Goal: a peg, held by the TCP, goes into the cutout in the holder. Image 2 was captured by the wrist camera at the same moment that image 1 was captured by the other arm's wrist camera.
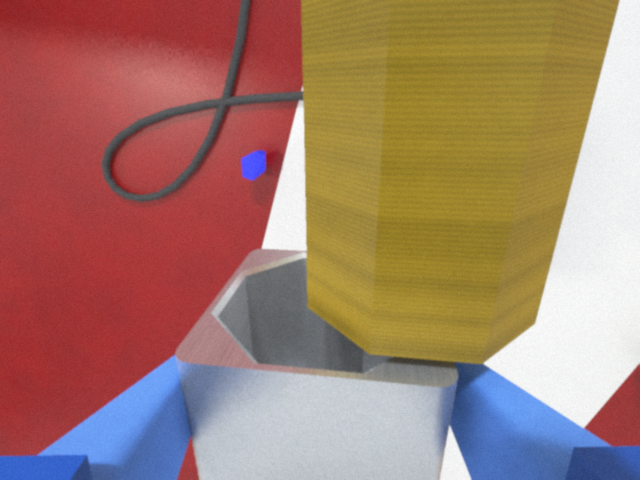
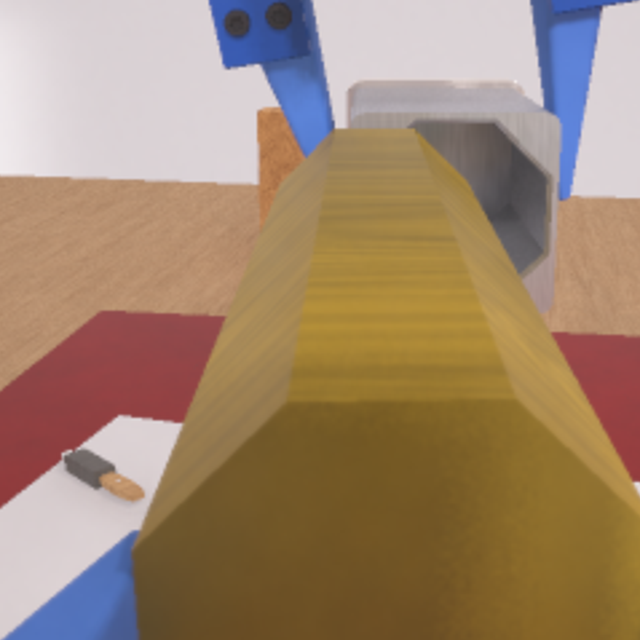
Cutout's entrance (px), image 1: (325, 296)
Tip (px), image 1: (412, 291)
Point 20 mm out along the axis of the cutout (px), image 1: (325, 199)
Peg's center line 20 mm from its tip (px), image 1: (423, 189)
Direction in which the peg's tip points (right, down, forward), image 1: [0.00, 0.92, 0.38]
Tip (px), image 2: (374, 220)
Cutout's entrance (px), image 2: (454, 216)
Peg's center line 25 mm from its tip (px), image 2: (376, 251)
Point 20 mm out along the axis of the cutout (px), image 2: (464, 240)
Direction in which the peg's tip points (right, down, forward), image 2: [-0.05, -0.26, 0.96]
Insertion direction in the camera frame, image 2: [-0.05, -0.26, 0.96]
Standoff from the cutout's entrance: 2.3 mm
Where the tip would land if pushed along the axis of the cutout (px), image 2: (374, 217)
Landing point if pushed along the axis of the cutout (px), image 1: (411, 302)
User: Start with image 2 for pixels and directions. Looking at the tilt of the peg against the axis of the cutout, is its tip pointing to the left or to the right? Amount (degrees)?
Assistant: 0°
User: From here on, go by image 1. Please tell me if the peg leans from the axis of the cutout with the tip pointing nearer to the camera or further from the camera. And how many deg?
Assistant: 0°
